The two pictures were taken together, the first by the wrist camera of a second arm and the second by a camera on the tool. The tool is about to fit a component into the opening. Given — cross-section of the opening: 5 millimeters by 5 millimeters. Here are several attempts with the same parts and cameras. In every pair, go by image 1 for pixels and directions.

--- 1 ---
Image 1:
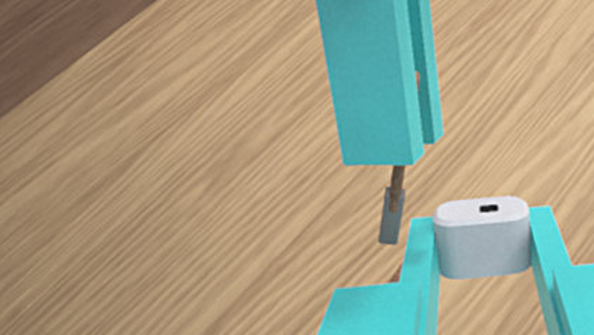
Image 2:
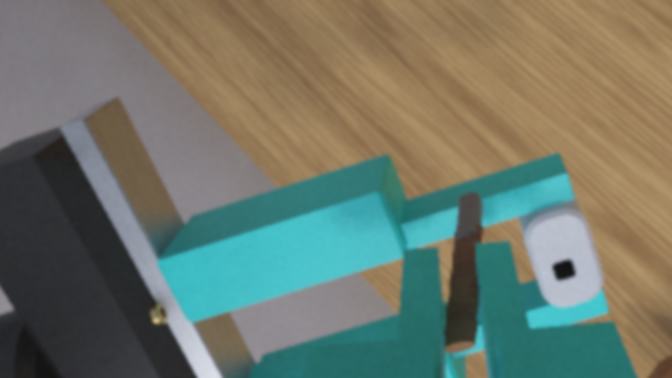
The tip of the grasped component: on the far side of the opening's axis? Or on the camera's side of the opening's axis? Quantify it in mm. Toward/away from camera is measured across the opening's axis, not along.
Camera's side, 12.6 mm
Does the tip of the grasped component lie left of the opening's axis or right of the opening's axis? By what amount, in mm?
Left, 24.8 mm
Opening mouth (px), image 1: (488, 208)
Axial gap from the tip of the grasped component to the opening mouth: 1.0 mm

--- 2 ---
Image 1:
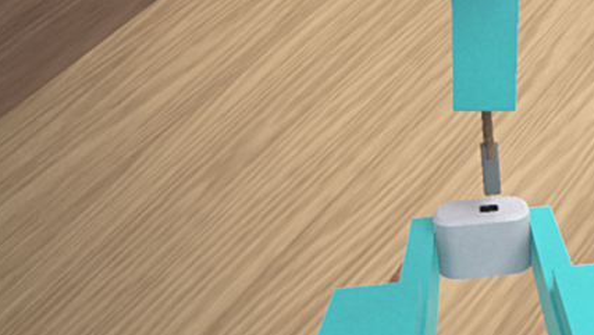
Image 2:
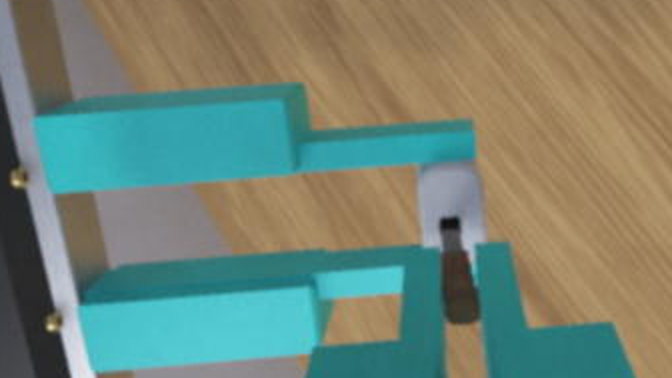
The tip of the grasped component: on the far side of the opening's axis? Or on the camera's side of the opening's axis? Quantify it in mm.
Camera's side, 0.2 mm
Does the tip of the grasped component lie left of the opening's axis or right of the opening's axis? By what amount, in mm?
Right, 1.2 mm
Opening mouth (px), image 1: (488, 208)
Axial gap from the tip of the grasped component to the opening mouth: 4.4 mm

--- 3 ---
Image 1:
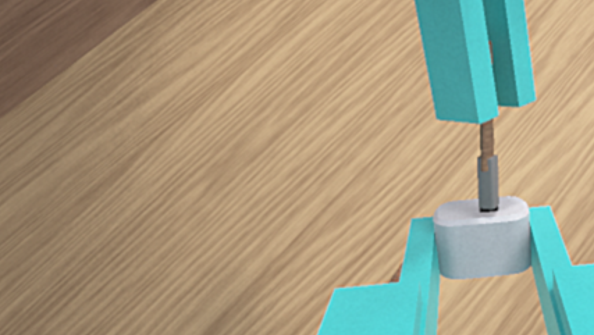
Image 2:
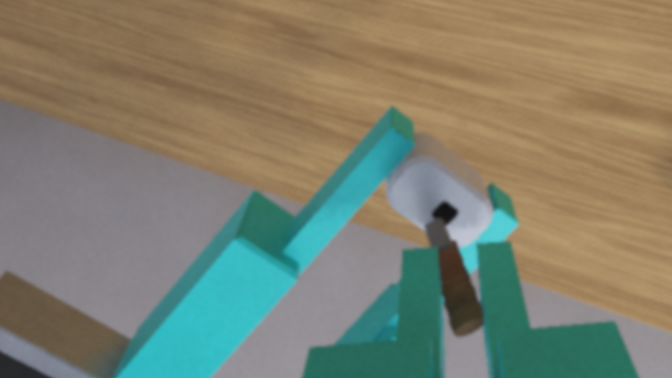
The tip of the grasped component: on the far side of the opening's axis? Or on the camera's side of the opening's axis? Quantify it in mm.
Camera's side, 3.3 mm
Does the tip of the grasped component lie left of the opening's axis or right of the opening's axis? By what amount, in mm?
Right, 0.1 mm
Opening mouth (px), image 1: (488, 208)
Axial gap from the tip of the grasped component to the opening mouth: 2.2 mm

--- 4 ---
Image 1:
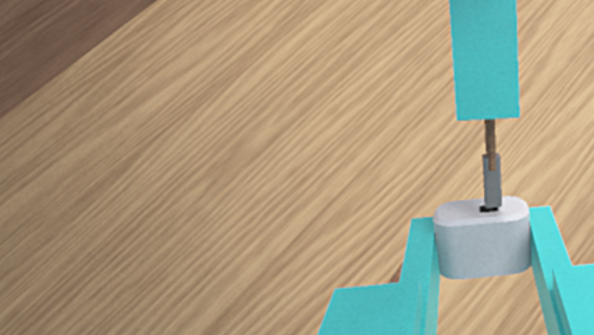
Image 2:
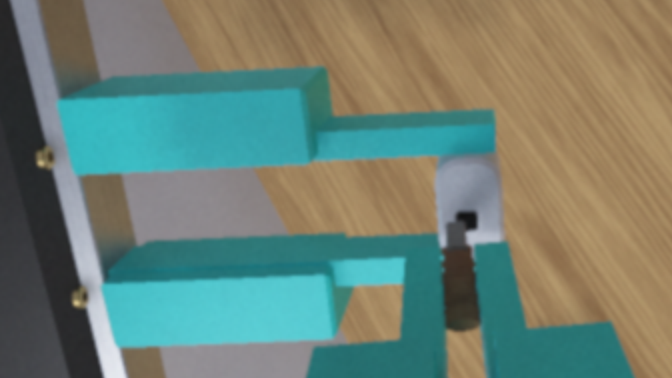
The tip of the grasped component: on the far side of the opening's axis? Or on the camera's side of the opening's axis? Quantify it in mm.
Camera's side, 2.5 mm
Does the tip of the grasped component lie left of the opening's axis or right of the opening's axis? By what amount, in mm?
Right, 1.2 mm
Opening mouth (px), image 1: (488, 208)
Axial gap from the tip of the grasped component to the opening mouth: 2.0 mm

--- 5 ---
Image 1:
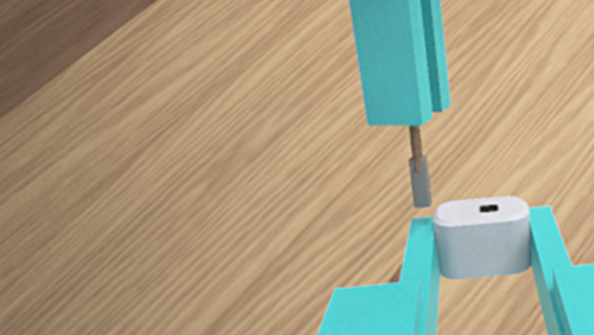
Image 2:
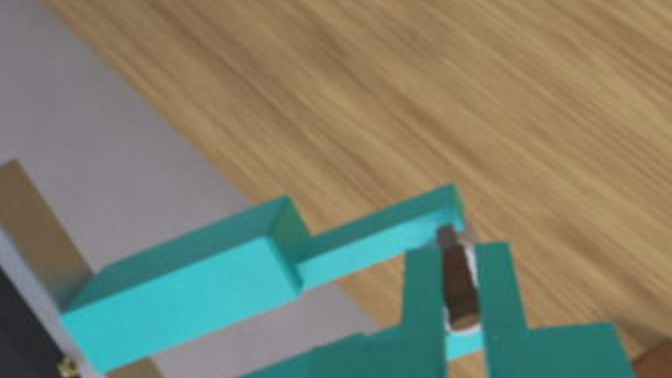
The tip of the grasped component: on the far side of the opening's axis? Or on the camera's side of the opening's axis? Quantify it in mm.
Far side, 4.7 mm
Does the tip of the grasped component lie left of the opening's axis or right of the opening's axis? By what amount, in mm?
Left, 16.7 mm
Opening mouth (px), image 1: (488, 208)
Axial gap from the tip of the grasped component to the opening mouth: 0.9 mm

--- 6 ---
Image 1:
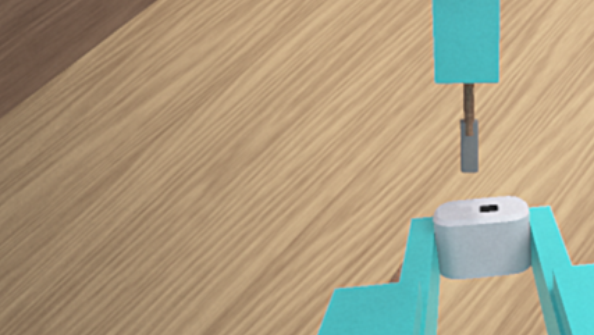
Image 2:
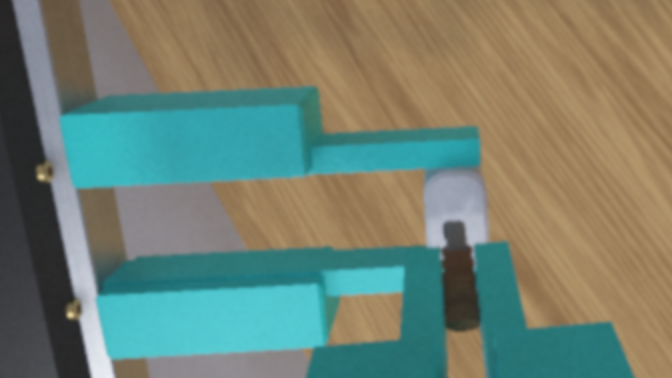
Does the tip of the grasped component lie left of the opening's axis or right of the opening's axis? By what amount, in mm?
Left, 4.0 mm
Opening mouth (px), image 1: (488, 208)
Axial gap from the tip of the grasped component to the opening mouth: 10.8 mm
